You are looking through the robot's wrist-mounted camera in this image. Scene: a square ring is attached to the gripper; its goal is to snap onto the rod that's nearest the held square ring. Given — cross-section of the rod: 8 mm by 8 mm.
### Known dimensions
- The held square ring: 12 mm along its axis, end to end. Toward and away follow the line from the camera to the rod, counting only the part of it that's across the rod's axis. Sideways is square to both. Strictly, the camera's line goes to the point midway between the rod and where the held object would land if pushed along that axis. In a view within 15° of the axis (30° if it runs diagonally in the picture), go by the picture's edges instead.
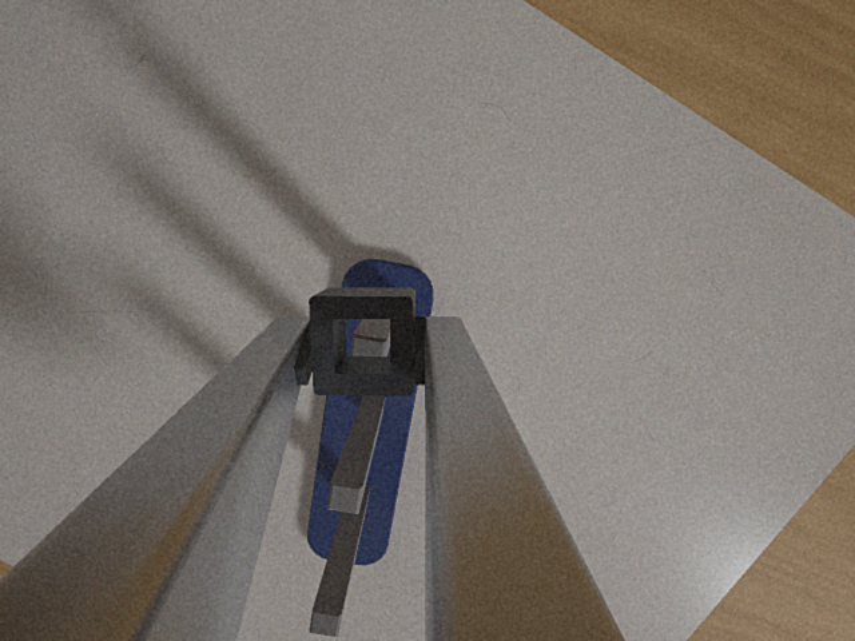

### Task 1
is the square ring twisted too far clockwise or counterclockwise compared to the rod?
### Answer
counterclockwise

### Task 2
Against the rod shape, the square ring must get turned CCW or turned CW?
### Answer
CW

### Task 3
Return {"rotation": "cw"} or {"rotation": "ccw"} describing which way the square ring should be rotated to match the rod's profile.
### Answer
{"rotation": "cw"}

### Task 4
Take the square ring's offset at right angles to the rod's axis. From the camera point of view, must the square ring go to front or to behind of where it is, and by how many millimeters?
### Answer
To behind, 7.1 mm
